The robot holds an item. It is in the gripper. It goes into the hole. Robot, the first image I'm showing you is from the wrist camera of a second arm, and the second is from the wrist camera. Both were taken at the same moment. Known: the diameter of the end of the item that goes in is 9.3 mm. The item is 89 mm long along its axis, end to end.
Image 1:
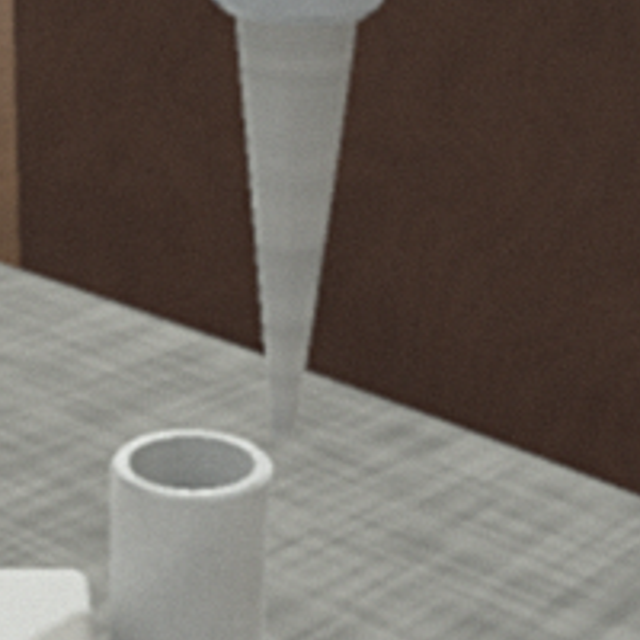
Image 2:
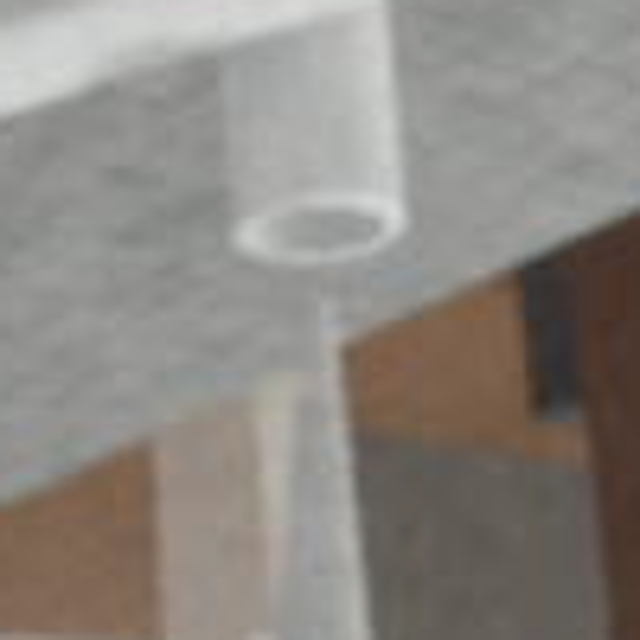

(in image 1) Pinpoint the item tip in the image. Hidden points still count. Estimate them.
(282, 433)
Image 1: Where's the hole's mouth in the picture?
(191, 461)
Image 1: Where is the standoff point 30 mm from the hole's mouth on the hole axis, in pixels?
(197, 119)
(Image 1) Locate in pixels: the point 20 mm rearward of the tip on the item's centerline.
(291, 211)
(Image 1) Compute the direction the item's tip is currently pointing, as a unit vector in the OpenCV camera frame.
[0.04, 0.84, 0.54]
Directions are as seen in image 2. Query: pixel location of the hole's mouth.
(319, 231)
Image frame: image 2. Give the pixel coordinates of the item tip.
(319, 302)
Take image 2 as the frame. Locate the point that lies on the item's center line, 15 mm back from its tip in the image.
(319, 477)
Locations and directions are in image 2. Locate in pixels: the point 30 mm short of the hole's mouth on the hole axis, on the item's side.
(348, 604)
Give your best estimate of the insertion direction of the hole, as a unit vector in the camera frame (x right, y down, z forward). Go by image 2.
[-0.07, -0.98, 0.18]
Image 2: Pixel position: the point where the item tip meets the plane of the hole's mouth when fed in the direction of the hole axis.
(317, 266)
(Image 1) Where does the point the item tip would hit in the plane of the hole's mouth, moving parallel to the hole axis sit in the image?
(280, 468)
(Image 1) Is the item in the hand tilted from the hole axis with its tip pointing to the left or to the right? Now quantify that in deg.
0 deg
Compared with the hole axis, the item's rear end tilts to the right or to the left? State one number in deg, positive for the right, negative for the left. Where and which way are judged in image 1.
0
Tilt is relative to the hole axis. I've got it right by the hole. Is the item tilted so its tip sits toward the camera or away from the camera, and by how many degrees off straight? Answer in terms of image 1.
Tip away from the camera, 4°
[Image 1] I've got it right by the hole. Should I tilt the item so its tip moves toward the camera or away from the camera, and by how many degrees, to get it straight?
Tip toward the camera, 4°
